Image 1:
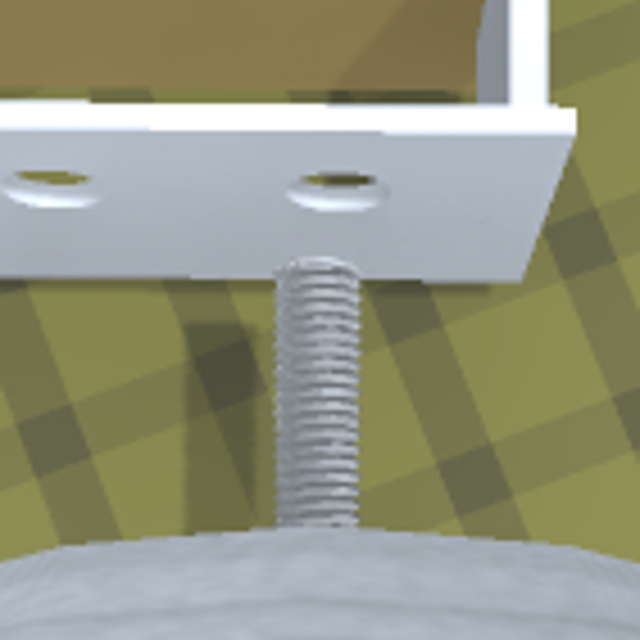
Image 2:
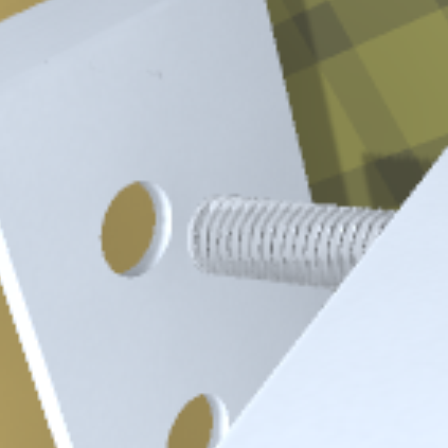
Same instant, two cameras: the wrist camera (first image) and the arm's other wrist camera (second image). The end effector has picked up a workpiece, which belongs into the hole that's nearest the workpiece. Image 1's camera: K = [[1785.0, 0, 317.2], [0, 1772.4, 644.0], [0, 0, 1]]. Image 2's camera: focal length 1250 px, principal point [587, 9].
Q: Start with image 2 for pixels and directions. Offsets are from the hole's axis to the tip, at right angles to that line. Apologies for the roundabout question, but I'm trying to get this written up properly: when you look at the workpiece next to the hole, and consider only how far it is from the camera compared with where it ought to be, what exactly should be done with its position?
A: Move it closer to the camera

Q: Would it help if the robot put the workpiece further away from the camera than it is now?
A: No
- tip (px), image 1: [317, 269]
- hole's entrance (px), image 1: [338, 192]
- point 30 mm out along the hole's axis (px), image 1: [335, 522]
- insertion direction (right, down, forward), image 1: [0.01, -0.99, 0.10]
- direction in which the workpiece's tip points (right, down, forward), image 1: [0.00, -0.99, 0.10]
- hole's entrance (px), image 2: [137, 228]
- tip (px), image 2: [212, 233]
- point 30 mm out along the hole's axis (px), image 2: [394, 261]
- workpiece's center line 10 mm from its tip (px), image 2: [293, 242]
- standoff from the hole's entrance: 6.1 mm
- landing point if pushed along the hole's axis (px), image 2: [165, 227]
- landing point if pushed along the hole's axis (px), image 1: [318, 205]
